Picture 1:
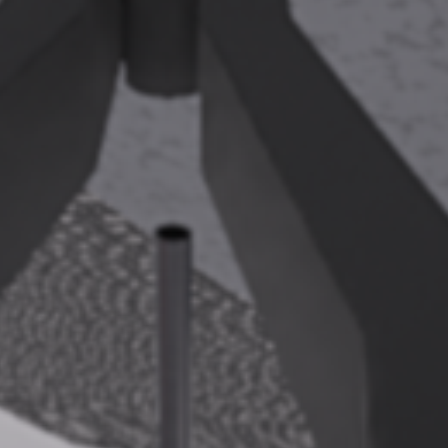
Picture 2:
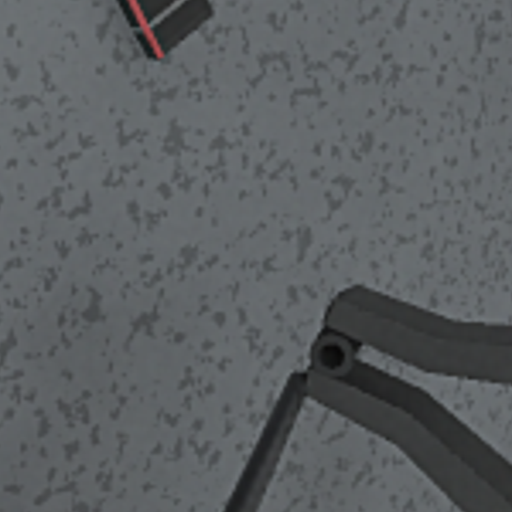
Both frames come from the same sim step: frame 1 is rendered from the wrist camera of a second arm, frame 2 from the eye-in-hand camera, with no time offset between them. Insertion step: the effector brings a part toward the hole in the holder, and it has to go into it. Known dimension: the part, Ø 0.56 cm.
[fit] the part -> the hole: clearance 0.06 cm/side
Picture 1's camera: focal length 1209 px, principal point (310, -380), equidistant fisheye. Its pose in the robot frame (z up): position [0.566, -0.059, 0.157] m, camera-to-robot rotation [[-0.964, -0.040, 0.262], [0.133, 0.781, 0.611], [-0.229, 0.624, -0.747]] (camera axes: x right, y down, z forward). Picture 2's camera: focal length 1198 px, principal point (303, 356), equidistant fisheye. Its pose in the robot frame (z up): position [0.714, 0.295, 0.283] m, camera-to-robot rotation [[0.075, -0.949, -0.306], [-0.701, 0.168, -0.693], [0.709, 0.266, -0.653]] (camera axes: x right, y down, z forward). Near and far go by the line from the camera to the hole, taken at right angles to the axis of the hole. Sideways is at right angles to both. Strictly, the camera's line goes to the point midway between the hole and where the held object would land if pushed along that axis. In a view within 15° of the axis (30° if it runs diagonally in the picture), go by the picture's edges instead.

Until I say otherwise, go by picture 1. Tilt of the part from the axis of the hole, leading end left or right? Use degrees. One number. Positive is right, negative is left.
1
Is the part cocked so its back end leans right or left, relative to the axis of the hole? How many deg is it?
1° left
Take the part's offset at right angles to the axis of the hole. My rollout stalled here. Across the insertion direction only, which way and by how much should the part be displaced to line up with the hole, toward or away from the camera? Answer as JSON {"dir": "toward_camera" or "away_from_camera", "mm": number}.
{"dir": "toward_camera", "mm": 3.9}
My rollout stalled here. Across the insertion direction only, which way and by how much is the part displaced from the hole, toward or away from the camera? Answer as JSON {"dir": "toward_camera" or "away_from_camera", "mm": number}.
{"dir": "away_from_camera", "mm": 3.9}
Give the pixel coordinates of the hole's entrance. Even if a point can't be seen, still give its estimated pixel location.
(168, 79)
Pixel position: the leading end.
(172, 232)
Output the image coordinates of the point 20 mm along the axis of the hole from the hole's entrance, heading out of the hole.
(171, 205)
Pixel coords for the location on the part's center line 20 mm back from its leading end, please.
(173, 341)
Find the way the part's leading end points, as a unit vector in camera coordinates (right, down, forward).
[0.04, -1.00, -0.04]
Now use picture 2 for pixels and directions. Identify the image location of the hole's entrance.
(331, 356)
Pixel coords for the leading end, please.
(299, 381)
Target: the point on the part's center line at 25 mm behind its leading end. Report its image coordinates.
(283, 416)
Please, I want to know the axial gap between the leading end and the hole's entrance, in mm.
27.2
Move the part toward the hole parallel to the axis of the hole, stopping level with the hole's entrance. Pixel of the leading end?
(318, 349)
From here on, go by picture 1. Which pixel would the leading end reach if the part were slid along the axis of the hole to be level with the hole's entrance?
(168, 66)
